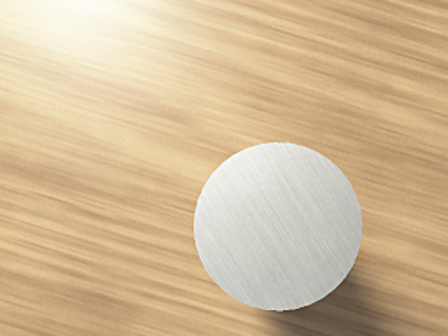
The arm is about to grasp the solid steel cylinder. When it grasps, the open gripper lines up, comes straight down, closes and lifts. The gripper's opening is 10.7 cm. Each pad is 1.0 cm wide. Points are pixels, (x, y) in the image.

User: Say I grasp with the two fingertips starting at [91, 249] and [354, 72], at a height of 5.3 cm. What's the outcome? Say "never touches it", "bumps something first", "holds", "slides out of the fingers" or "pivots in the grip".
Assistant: never touches it
